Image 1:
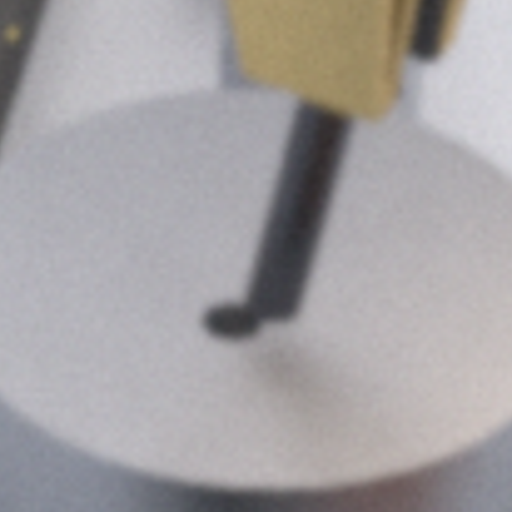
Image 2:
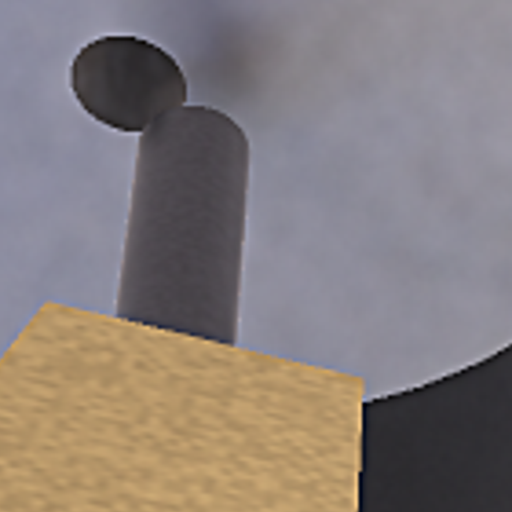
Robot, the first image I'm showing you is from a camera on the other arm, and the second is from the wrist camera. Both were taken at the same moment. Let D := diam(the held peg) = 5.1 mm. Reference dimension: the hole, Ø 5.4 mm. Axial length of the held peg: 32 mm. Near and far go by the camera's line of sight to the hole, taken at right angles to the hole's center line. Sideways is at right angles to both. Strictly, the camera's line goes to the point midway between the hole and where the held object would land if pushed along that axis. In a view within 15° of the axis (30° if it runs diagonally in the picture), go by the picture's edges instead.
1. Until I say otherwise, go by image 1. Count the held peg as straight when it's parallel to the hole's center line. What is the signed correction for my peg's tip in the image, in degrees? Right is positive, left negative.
10°

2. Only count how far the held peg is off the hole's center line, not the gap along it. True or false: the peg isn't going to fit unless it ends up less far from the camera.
False

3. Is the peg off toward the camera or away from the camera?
toward the camera

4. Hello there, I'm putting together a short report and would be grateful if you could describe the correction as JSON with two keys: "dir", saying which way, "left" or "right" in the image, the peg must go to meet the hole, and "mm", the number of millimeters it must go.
{"dir": "left", "mm": 3.2}

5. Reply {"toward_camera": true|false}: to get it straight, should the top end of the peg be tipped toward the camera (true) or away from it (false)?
{"toward_camera": true}

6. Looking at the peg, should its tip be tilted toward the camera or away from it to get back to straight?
away

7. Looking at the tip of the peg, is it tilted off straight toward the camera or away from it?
Toward
